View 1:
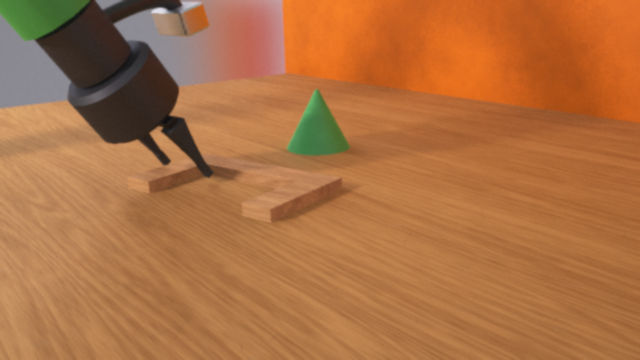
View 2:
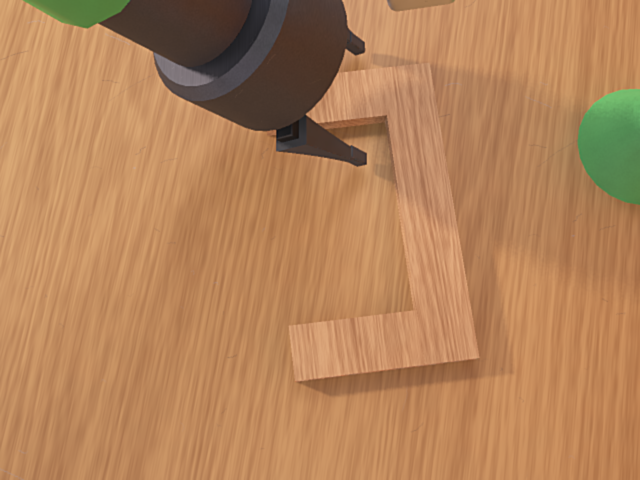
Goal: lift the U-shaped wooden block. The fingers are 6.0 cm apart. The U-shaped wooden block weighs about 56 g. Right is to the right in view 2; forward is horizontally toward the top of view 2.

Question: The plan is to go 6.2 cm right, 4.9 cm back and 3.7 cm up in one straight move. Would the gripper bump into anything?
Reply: No
